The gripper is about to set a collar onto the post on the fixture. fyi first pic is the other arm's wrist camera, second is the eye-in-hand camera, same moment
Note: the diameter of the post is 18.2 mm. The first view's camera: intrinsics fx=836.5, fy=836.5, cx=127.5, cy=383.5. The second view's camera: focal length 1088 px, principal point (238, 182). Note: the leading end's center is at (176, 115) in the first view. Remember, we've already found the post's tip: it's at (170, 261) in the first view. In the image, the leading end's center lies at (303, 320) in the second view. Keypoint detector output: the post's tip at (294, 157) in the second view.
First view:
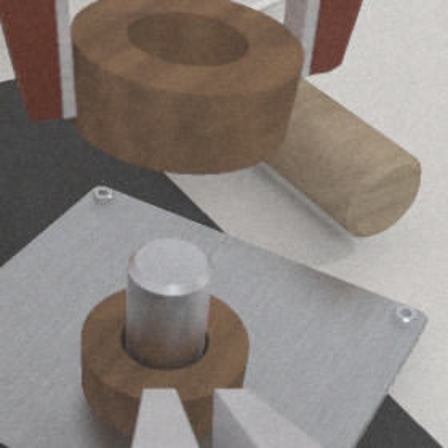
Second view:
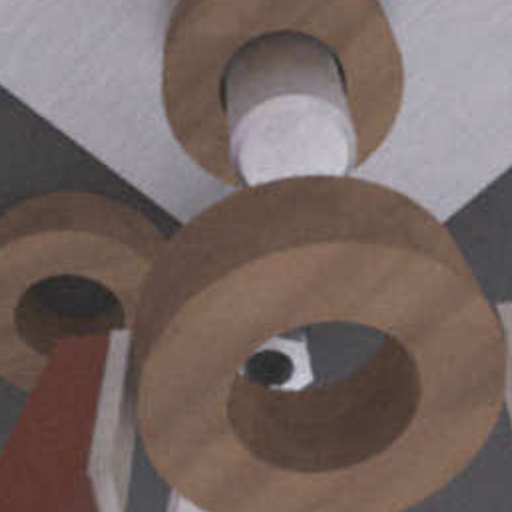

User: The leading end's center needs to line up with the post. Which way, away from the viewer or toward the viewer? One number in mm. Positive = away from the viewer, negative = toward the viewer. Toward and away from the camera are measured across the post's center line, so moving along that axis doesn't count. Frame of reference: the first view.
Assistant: 2.6
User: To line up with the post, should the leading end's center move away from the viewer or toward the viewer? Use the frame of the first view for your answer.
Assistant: away
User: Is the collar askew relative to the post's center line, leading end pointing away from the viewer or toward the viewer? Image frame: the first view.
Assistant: toward
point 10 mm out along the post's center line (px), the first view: (173, 222)
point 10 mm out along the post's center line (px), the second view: (300, 193)
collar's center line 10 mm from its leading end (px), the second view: (318, 376)
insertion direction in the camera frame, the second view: [-0.03, -0.50, 0.87]
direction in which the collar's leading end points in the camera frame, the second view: [-0.11, -0.49, 0.87]
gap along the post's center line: 34.9 mm
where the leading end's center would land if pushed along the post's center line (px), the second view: (282, 171)
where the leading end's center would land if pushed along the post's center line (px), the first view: (165, 268)
